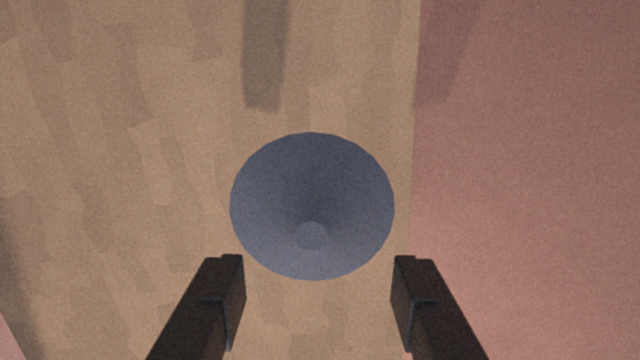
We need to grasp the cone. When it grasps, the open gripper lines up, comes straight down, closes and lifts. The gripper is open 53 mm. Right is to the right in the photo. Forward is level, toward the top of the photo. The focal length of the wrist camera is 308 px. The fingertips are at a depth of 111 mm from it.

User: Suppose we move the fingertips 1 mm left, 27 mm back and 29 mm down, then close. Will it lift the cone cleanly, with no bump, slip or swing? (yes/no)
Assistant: no
